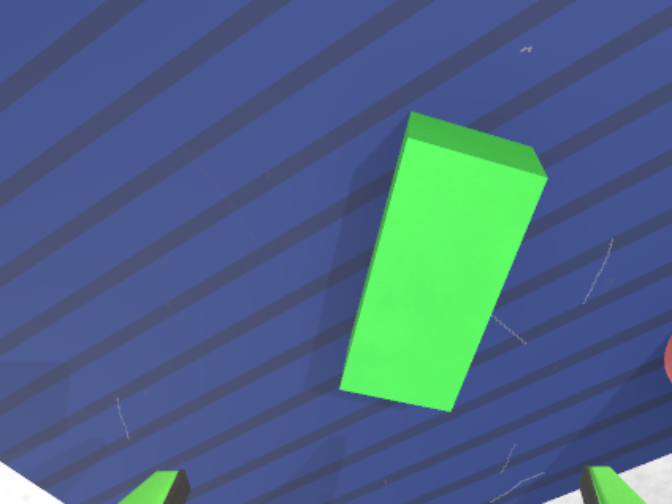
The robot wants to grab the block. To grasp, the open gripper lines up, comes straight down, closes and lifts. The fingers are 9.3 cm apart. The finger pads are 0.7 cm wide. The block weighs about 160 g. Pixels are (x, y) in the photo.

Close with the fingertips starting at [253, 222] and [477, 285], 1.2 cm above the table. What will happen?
A finger hits the block on the way in.
